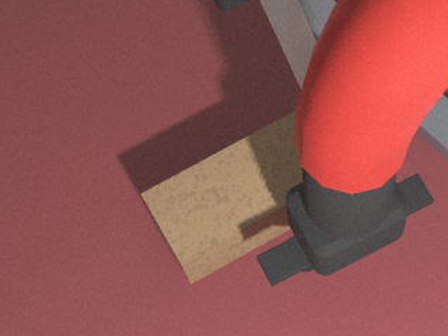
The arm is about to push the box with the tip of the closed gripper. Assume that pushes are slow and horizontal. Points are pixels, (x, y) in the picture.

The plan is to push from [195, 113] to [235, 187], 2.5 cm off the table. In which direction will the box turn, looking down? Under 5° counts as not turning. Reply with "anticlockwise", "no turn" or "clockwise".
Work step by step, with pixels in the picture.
In the picture, it goes mostly down.
The center of mass is at [241, 199].
The push's line passes through the center of mass.
Pushing down, through the center of mass, slides it with almost no turn.
Answer: no turn
